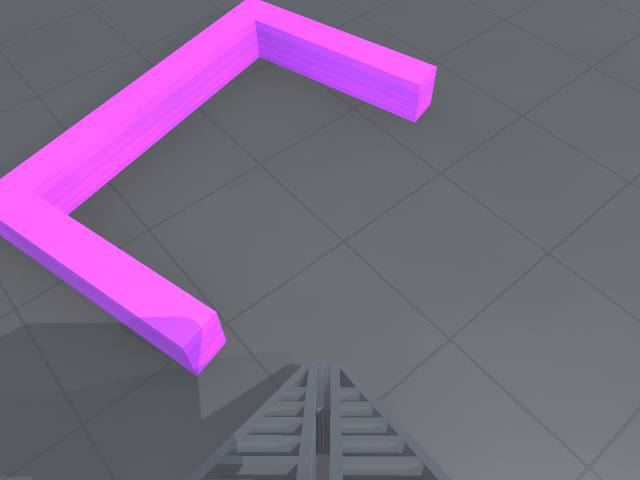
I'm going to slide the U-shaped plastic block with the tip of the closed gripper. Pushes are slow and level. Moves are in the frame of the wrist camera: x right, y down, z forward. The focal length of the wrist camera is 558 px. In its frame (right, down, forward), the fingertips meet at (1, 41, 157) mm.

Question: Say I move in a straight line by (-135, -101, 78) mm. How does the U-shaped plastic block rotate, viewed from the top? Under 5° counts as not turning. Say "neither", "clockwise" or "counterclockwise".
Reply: clockwise
